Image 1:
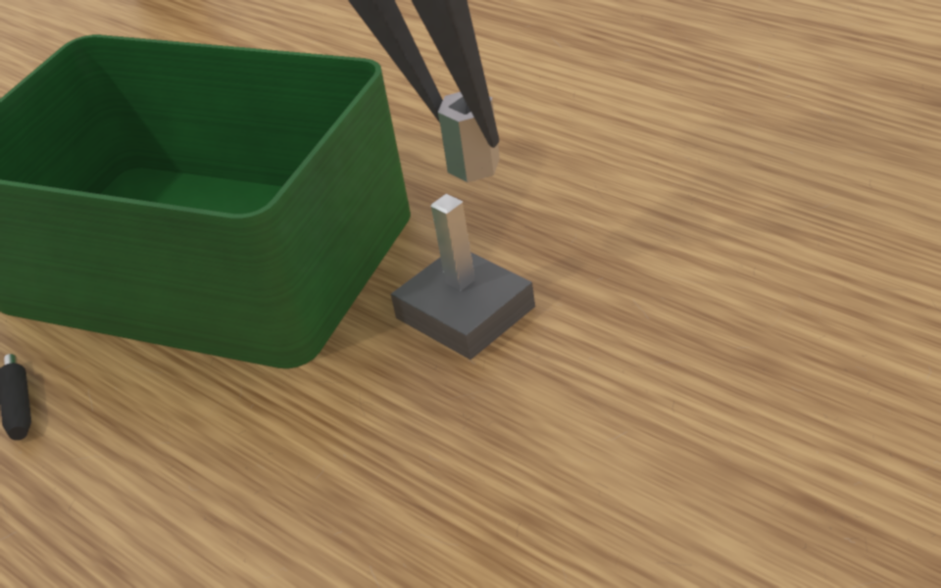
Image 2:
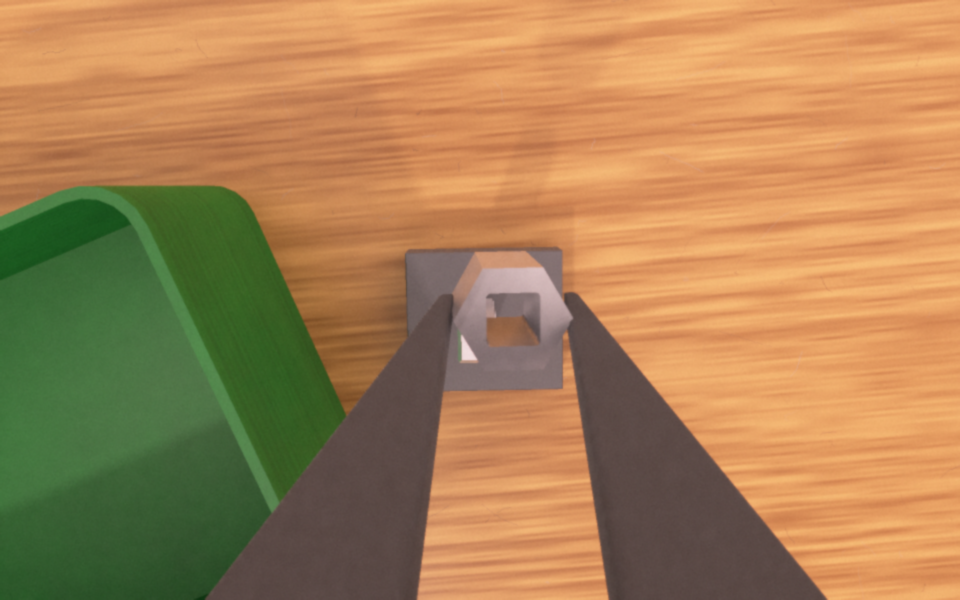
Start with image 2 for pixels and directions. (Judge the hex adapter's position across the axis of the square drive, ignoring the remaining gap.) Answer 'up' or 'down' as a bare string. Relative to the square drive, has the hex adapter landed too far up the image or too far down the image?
up

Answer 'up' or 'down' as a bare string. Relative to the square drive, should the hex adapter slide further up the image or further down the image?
down

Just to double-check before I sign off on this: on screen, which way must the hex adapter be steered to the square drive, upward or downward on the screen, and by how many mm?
Downward, 13.2 mm

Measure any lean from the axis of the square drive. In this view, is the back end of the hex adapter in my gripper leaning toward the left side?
No

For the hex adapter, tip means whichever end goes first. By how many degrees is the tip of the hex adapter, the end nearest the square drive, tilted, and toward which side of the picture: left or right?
2° to the left

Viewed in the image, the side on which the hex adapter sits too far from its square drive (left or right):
Right
